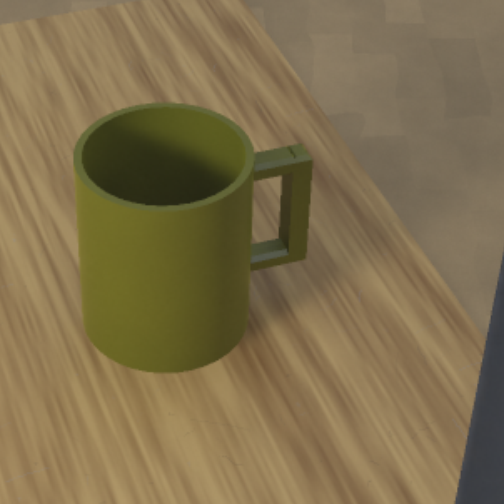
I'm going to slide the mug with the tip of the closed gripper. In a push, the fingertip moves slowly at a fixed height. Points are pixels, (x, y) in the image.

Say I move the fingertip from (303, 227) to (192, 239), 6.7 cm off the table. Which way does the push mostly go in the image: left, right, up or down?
left

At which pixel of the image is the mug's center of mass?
(178, 245)

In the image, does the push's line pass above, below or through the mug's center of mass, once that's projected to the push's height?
Below it

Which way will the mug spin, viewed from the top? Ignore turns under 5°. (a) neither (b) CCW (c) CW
c
